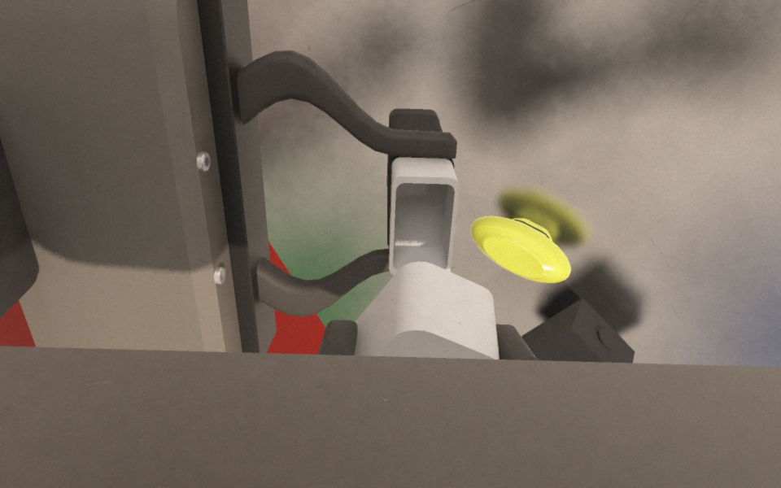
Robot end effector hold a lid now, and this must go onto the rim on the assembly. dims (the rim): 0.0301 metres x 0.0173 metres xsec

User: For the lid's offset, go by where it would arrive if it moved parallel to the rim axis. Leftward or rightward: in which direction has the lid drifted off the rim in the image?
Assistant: Leftward
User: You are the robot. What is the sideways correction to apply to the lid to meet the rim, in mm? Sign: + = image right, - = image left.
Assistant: +4.1 mm
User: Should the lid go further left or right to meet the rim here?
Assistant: right
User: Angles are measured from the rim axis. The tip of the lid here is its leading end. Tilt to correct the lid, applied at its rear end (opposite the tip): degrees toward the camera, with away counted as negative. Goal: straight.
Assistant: 14°
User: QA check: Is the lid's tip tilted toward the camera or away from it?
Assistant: The tip is tilted 14° toward the camera.
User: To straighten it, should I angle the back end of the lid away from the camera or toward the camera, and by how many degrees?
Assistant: Toward the camera, 14 degrees
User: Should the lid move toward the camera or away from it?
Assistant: toward
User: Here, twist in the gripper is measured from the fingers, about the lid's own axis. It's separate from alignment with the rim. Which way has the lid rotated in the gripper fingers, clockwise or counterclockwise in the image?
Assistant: Clockwise
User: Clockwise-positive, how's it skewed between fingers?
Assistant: +27°
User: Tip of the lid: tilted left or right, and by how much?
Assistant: Right by 6°
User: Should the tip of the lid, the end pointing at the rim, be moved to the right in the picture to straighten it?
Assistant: No
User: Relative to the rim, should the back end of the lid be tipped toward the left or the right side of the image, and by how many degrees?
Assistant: Toward the right side, 6 degrees
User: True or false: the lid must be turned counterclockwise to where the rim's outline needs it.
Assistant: True
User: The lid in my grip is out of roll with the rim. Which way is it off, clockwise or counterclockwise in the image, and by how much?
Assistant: Clockwise, by 27°.
